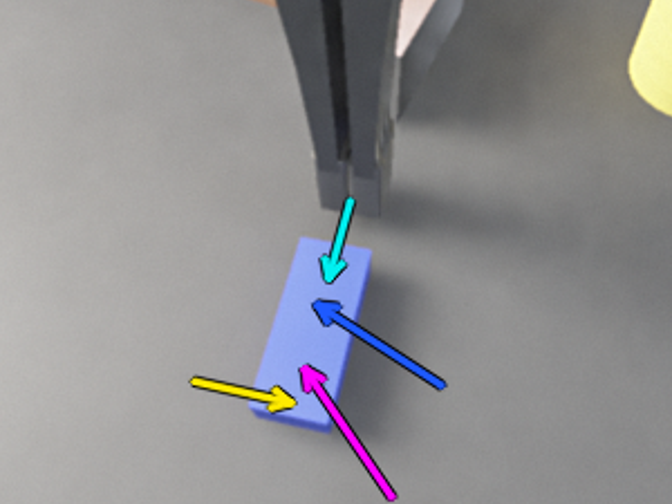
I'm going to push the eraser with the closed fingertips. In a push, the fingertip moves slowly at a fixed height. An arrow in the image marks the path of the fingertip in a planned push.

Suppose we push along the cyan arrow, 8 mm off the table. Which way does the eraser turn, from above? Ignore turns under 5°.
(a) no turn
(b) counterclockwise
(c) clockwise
a
